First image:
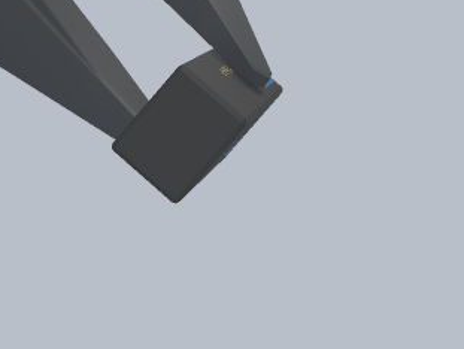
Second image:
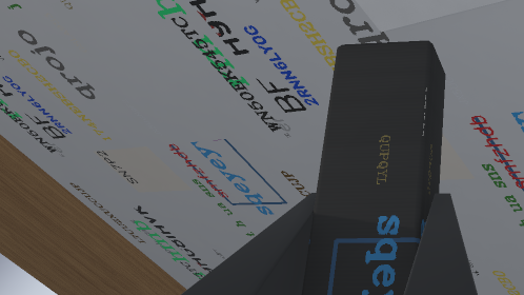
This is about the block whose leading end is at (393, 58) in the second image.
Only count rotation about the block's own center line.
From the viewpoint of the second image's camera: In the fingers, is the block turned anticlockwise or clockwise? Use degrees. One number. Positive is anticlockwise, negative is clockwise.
5
